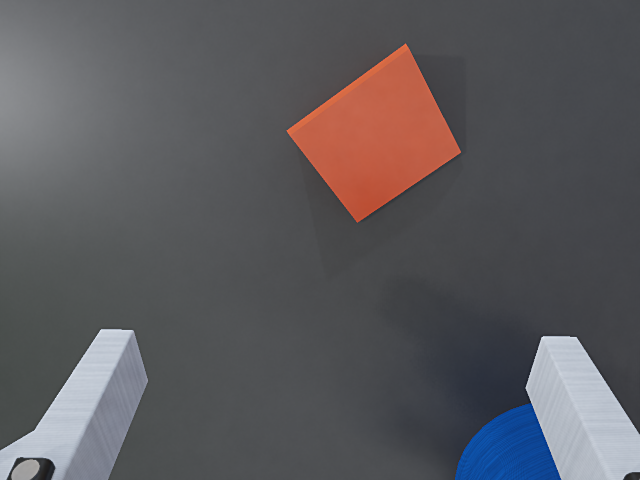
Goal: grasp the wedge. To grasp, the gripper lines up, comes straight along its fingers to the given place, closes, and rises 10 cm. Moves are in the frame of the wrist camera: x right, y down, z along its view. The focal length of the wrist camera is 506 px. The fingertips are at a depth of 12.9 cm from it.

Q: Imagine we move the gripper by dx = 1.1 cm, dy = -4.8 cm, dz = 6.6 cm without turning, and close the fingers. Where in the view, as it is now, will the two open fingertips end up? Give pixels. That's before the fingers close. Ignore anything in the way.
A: (229, 193) and (490, 195)

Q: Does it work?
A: No.
